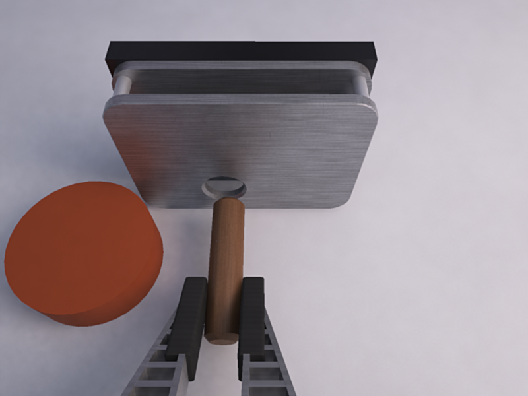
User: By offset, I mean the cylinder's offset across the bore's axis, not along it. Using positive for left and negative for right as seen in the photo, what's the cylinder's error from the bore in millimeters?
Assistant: -2.5 mm
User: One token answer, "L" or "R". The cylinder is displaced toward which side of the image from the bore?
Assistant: R
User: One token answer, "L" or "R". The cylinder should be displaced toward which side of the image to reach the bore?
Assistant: L
